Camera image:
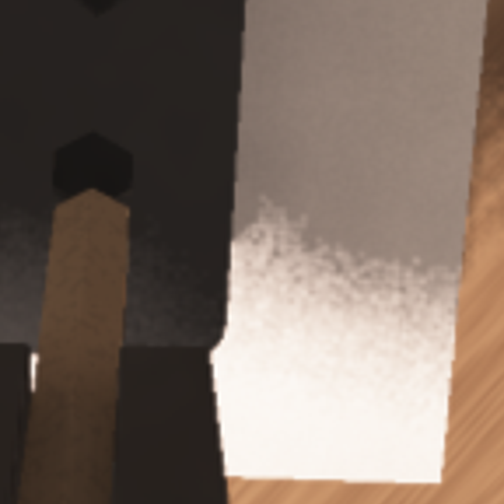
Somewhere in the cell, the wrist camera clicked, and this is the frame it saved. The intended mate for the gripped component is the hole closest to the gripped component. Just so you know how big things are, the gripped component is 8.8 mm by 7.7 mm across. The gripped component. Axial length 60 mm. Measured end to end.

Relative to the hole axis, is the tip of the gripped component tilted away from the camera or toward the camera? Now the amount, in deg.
5° toward

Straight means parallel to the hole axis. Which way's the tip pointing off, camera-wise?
Toward the camera.

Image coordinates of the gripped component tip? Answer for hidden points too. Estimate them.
[92, 223]

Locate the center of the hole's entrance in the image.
[92, 173]

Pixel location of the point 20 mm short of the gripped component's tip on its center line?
[81, 342]

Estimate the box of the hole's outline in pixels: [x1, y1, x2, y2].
[52, 133, 132, 212]

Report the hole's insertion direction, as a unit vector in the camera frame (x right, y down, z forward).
[0.00, -0.26, 0.96]

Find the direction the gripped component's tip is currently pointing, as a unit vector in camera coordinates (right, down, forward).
[0.01, -0.35, 0.94]

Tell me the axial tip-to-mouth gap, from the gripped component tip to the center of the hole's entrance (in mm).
11

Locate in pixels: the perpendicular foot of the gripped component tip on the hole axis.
[88, 222]

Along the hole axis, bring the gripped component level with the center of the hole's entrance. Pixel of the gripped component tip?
[96, 174]

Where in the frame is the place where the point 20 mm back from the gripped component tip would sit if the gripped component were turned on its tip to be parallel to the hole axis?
[83, 325]
